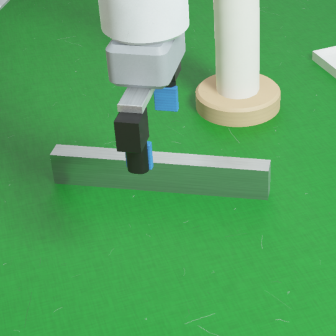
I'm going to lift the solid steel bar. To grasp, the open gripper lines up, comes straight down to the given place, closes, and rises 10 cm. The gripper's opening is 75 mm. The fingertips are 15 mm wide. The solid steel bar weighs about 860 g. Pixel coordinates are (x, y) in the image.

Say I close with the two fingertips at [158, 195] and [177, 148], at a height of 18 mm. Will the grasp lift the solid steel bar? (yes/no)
yes
